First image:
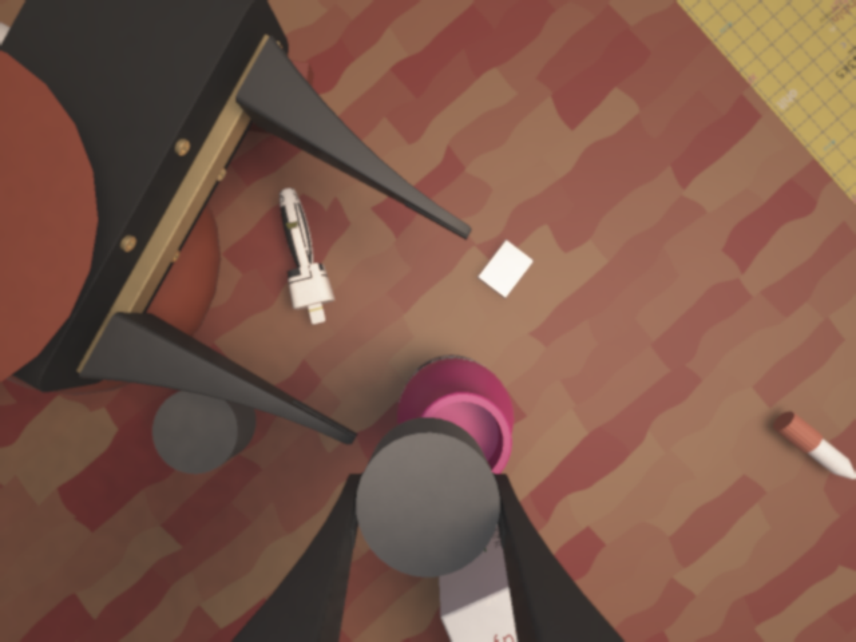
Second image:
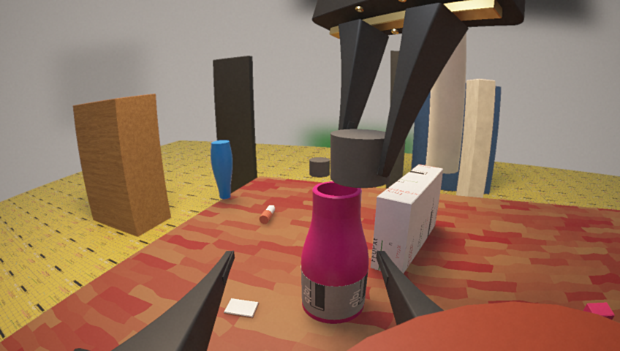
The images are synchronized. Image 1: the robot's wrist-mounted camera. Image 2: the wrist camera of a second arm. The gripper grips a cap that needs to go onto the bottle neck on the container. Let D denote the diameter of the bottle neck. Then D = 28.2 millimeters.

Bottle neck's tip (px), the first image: (463, 441)
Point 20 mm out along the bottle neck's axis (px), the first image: (468, 457)
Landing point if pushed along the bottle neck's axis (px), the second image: (359, 191)
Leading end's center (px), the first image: (427, 477)
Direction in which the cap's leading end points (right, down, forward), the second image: [0.01, 0.96, 0.29]
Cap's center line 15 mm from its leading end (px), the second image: (361, 151)
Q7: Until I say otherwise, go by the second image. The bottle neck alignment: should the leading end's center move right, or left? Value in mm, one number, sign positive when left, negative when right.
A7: 13
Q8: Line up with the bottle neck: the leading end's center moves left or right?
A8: Left
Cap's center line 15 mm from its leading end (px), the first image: (427, 492)
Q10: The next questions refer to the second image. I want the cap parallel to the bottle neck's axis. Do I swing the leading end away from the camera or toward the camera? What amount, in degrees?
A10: 0°
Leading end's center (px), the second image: (360, 178)
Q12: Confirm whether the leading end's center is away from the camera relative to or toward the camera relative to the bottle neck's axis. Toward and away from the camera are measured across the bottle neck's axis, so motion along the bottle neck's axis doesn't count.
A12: Toward
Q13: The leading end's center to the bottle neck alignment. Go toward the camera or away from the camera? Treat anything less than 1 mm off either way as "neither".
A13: Away
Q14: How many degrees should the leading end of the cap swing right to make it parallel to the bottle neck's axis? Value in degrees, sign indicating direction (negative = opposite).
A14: 0
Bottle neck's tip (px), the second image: (337, 188)
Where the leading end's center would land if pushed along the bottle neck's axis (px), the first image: (427, 470)
